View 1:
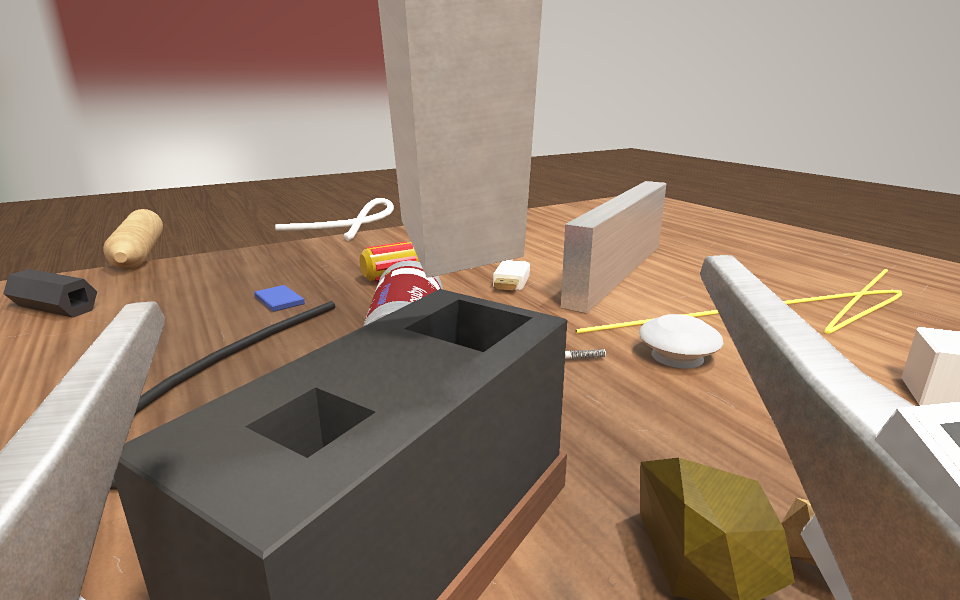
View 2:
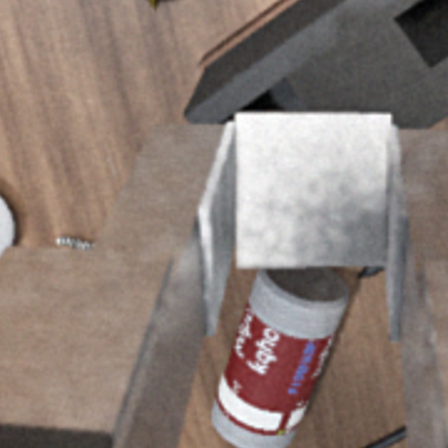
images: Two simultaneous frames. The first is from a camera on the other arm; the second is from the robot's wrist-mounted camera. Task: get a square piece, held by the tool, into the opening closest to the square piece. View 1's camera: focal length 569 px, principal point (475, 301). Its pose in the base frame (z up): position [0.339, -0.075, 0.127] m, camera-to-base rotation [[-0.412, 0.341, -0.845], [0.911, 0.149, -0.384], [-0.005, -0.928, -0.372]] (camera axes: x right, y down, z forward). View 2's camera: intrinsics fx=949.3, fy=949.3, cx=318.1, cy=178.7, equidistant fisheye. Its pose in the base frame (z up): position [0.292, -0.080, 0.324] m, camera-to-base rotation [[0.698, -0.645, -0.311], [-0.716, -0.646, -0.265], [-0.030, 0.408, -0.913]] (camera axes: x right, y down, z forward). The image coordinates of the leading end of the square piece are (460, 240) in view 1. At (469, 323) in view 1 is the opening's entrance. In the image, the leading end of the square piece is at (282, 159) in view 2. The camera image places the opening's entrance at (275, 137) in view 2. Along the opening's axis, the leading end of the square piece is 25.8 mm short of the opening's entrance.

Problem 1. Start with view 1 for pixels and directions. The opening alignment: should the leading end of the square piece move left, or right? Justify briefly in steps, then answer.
Leading end at (460, 240), opening at (469, 323)
Gap along the axis ≈ 25.8 mm
Pushed straight in, it lands at (461, 329)
Its miss has a component of 7.8 px left
Scale that way ≈ 3.53 px/mm
Offset = 7.8 / 3.53 = 2.2 mm
Answer: right
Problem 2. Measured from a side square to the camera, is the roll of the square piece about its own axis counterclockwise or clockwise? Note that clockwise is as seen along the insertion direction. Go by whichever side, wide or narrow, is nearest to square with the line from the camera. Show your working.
Across its leading end, its midline runs from (416, 249) to (502, 231)
Square to the camera, that would run from (415, 241) to (505, 239)
So it's rolled about 17° counterclockwise
Answer: counterclockwise
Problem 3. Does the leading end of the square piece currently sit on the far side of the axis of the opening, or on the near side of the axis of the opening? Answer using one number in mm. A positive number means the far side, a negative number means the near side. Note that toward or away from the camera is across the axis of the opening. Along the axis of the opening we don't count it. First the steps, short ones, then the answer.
View 1: leading end at (460, 240), opening at (469, 323)
View 2: leading end at (282, 159), opening at (275, 137)
Let g be the gap along the axis, d the offset away from view 1's camera, and s the offset to the right in view 1
s ≈ -2.2 mm
In view 1 it looks 21.7 mm out along the axis: 0.91 g + 0.41 d = 21.7
In view 2 it looks 5.7 mm out along the axis: 0.37 g + 0.92 d - 0.12 s = 5.7
Solving: g = 25.9 mm, d = -4.5 mm
Answer: -4.5
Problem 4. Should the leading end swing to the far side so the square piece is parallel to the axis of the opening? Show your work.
If it were straight, the square piece would be seen about 74° from end-on
It's seen about 53° from end-on
Its back end leans 74 - 53 = 21° to the near side, so its leading end points to the far side
Answer: no
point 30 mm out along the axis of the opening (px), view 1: (468, 220)
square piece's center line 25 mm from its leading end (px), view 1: (458, 153)
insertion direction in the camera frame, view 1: [0.01, 0.93, 0.37]
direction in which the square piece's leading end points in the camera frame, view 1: [0.00, 0.73, 0.68]
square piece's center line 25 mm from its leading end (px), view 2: (287, 164)
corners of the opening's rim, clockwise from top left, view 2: (213, 127), (284, 77), (338, 146), (267, 193)
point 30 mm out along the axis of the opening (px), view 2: (268, 177)
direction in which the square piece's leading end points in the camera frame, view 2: [-0.09, -0.07, 0.99]
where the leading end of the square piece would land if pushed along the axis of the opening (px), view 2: (287, 125)
